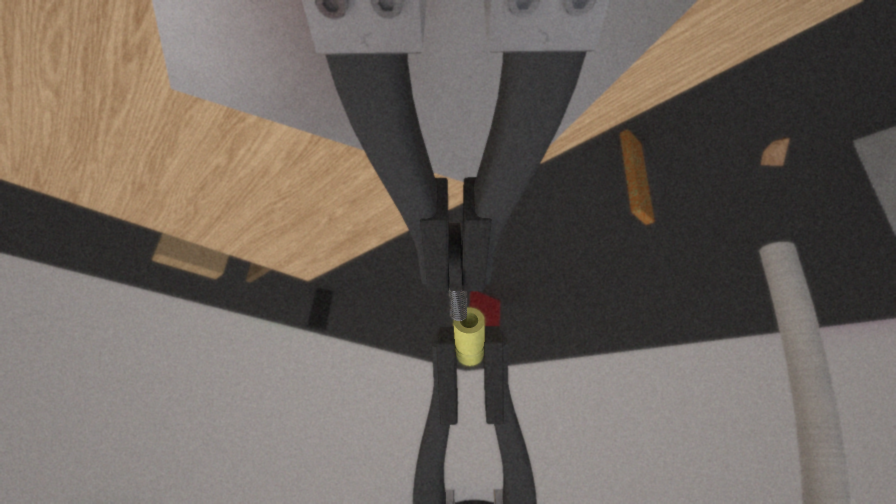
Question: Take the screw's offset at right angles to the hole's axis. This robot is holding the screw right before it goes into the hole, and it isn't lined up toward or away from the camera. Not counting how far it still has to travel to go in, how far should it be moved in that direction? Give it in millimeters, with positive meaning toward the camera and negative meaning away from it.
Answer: +1 mm
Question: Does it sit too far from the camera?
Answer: Yes.
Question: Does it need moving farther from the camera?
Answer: No.
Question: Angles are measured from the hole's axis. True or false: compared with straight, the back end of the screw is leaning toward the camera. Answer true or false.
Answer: false
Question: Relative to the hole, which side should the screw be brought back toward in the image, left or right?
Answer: Right
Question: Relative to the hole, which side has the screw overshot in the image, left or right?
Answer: Left
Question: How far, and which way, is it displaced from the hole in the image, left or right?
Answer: 3 mm left
